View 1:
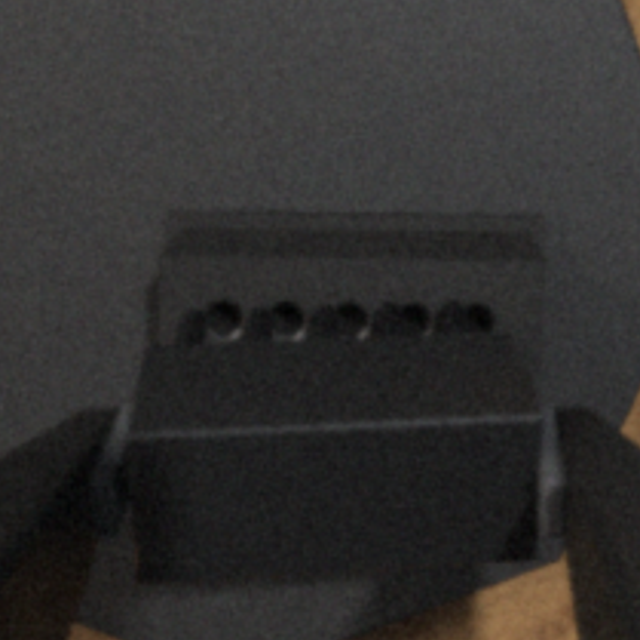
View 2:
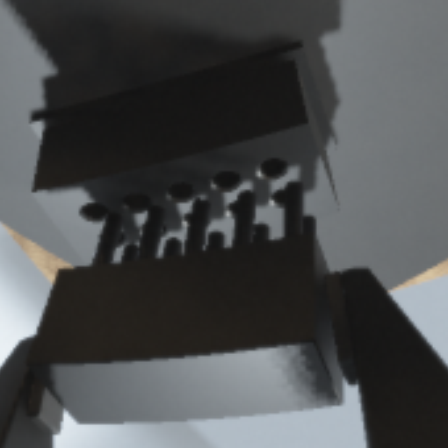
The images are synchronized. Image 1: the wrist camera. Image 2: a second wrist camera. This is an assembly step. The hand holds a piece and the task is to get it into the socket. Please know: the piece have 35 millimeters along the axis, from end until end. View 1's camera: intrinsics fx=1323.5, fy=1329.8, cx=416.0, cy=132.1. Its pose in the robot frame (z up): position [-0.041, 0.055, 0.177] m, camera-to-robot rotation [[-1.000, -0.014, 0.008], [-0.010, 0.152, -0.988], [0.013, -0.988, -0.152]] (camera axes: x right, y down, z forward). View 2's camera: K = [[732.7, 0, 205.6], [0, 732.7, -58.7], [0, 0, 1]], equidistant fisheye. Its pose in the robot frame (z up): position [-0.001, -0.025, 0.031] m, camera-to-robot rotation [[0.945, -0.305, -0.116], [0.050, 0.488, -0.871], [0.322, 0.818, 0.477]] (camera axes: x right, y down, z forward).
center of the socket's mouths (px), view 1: (349, 352)
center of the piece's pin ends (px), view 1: (325, 345)
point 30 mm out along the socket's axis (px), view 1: (335, 442)
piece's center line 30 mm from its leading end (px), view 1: (337, 476)
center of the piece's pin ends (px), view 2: (209, 221)
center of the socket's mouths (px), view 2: (189, 206)
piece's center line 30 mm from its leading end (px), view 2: (186, 365)
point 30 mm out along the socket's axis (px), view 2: (194, 359)
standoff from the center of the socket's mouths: 2.7 mm
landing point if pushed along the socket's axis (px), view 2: (208, 209)
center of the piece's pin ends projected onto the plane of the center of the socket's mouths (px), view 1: (326, 338)

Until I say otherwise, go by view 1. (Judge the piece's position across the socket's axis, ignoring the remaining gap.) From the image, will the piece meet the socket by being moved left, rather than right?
No

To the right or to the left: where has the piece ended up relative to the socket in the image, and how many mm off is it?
To the left, 3.2 mm

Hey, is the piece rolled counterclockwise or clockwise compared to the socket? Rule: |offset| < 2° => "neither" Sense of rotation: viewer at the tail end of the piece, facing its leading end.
neither

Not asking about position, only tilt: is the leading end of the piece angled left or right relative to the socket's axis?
left

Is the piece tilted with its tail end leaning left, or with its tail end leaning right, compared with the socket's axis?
right

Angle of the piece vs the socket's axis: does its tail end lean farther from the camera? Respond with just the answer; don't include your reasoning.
yes

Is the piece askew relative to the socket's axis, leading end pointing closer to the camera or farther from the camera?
closer

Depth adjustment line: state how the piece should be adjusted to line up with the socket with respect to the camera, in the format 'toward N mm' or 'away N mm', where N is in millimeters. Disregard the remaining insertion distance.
away 1.2 mm

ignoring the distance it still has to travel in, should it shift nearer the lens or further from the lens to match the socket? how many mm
further from the lens, 1.2 mm
